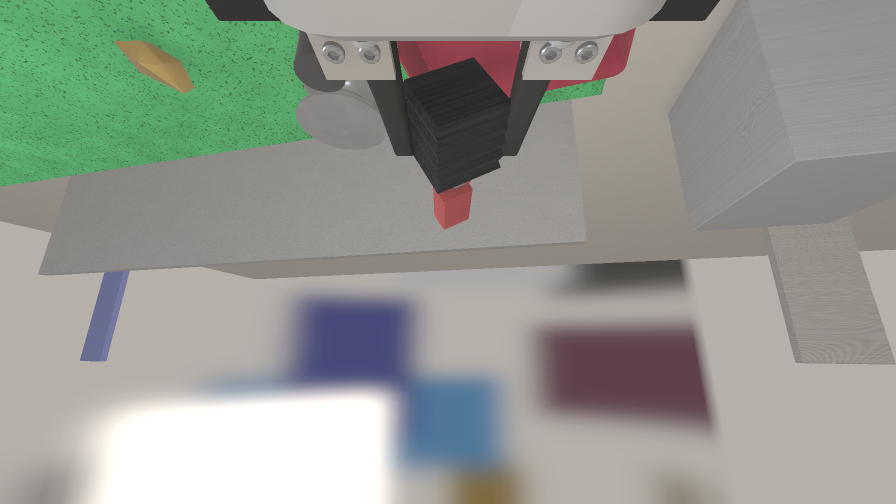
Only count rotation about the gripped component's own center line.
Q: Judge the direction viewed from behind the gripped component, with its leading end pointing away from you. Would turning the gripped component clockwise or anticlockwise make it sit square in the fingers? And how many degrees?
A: clockwise, 28.1 deg

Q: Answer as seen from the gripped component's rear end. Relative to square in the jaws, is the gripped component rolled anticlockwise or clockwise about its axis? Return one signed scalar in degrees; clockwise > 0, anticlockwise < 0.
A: -28.1

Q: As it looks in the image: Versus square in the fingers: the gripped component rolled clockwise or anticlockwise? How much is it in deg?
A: anticlockwise, 28.1 deg
